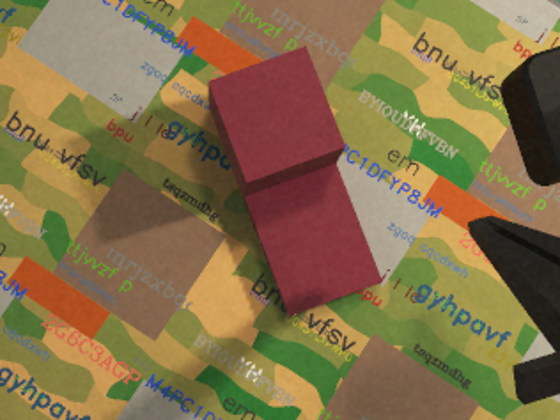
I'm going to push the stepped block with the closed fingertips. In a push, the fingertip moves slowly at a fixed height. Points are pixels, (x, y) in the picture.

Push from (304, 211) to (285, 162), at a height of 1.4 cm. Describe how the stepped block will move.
It slides along with almost no turn.
